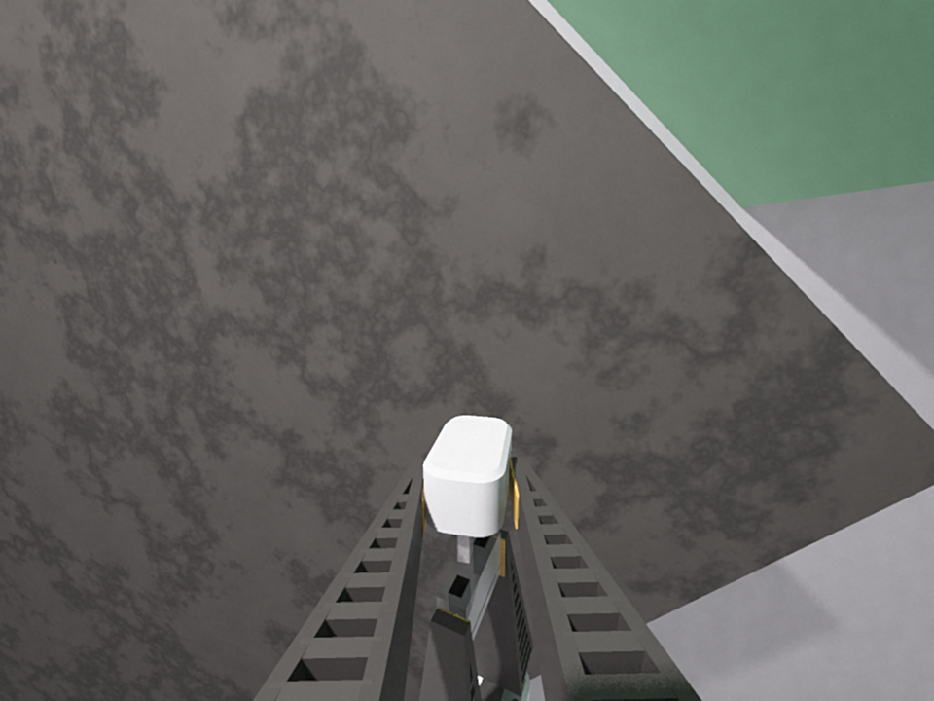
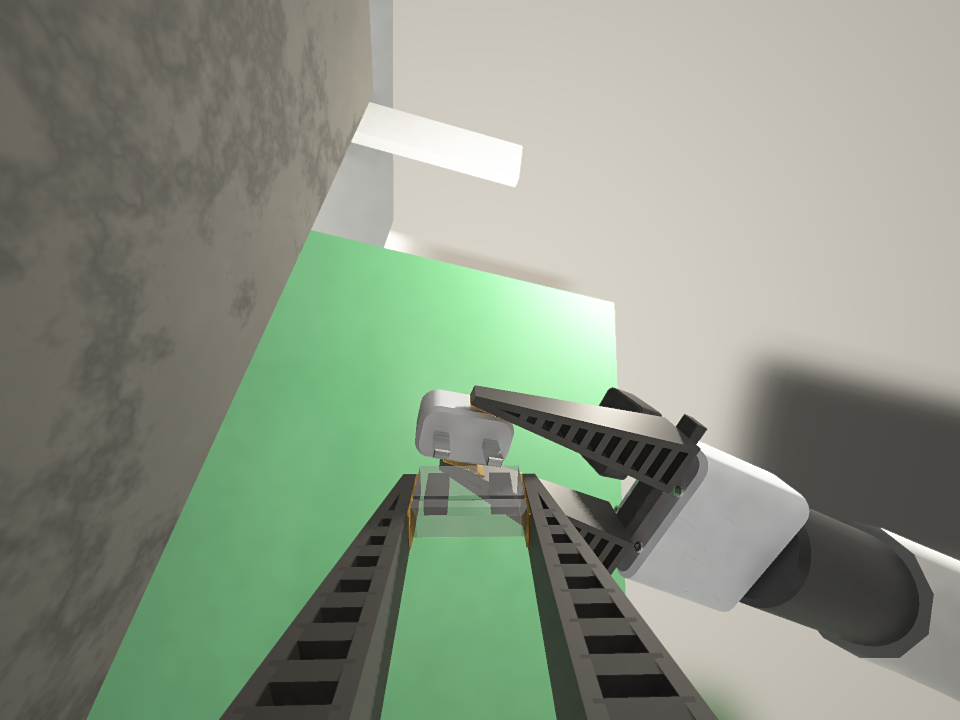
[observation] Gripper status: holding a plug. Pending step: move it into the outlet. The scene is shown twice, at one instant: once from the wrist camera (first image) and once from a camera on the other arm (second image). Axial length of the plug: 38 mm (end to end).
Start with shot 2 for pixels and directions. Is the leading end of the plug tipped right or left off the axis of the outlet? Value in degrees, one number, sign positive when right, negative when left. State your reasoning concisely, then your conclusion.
Leading end at (468, 458)
30 mm back along its center line: (463, 423)
If it were straight, that would be at (468, 424)
The difference has a component of 5.7 px left
At about 2.1 px/mm, that's 5.7 / 2.1 = 2.7 mm
Its back end leans asin(2.7 / 30) = 5° that way, so its leading end points right
Answer: 5
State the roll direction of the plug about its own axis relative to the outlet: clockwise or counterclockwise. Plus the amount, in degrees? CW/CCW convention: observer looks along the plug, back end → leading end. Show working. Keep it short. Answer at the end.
Across its leading end, its midline runs from (433, 453) to (502, 464)
Matched to the outlet, that would run from (432, 460) to (503, 457)
So it's rolled about 13° counterclockwise
Answer: Counterclockwise, 13°
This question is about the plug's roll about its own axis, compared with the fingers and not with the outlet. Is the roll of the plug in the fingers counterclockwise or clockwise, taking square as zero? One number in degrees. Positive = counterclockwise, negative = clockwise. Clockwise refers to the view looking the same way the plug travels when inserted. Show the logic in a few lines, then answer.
Across its leading end, its midline runs from (433, 453) to (502, 464)
Square in the fingers, that would run from (435, 447) to (500, 469)
So it's rolled about 11° clockwise
Answer: -11
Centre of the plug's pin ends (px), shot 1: (471, 533)
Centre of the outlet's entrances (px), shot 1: (471, 561)
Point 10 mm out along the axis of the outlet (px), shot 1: (470, 540)
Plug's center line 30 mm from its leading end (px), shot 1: (471, 460)
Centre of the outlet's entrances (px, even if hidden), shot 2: (469, 479)
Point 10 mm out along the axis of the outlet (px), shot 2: (469, 463)
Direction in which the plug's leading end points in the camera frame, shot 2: [0.12, 0.31, -0.95]
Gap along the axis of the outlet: 13.4 mm
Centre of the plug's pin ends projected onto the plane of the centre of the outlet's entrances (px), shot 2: (468, 479)
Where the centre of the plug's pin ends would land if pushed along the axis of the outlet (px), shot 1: (472, 560)
